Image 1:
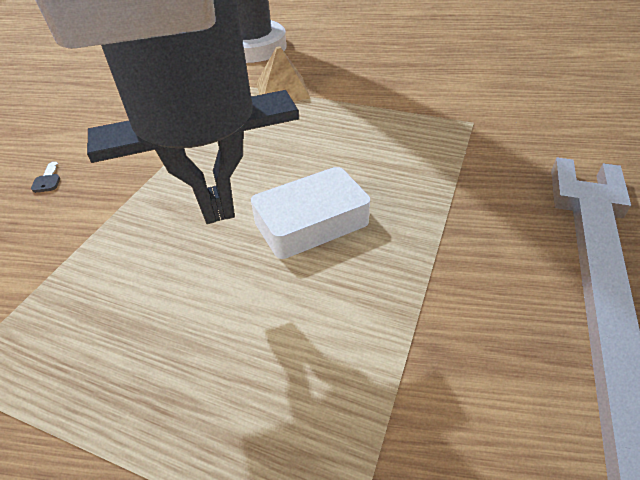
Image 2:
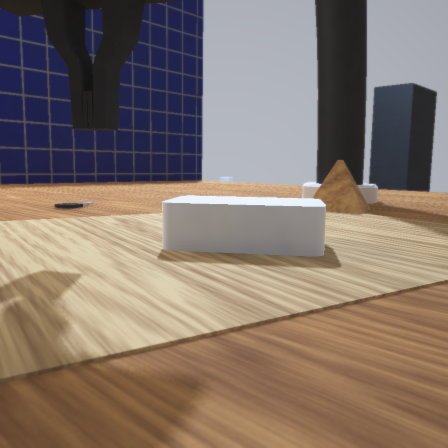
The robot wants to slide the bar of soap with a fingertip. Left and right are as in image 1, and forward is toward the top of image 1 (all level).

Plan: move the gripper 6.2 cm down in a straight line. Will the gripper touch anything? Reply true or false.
true
